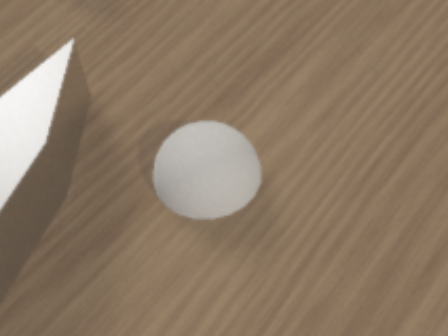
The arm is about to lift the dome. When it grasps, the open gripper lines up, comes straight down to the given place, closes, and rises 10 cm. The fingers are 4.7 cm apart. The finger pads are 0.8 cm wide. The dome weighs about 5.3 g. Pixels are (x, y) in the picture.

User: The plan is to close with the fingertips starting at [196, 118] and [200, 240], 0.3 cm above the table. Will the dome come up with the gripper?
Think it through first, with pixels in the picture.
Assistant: Way in: clear.
The fingers overlap it by 1.3 cm from their tips.
Width at the pads: 3.1 cm
Once gripped, the pads press on it about 15° from head-on.
Weight: about 5.3 g
Center of mass: [205, 162], 0.3 cm horizontally from the middle of where it's gripped
The pads can hold that.
Answer: Yes.
